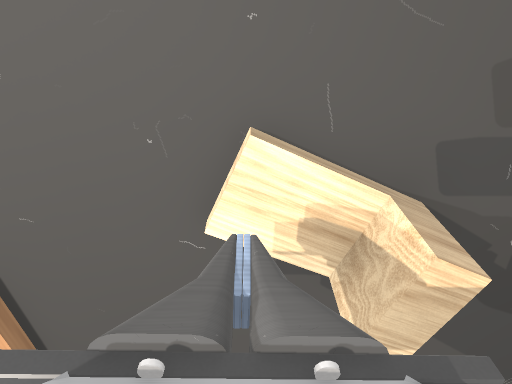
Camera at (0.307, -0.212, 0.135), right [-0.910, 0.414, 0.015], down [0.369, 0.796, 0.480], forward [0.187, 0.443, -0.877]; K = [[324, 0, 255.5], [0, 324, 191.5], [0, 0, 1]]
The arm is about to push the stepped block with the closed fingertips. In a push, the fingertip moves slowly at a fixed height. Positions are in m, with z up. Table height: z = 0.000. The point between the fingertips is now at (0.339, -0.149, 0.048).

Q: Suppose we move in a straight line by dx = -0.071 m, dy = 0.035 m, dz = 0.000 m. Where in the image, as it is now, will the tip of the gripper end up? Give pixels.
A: (470, 253)

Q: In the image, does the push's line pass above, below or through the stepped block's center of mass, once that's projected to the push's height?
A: Above it

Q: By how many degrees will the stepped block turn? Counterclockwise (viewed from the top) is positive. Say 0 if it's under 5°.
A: -25

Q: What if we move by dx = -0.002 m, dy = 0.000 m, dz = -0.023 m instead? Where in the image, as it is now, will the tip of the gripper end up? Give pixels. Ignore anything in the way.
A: (249, 211)

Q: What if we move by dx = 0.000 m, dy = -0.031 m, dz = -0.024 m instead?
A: (208, 145)

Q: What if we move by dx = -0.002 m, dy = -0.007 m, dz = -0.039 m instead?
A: (241, 179)

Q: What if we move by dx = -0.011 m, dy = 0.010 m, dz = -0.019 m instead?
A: (279, 226)
